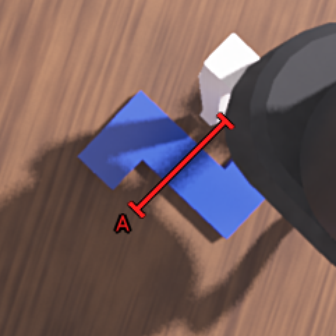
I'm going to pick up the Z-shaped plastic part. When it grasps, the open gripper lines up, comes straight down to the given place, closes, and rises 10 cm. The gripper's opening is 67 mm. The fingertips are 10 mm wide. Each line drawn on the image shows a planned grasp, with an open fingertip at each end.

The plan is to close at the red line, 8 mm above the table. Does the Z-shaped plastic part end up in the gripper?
Yes
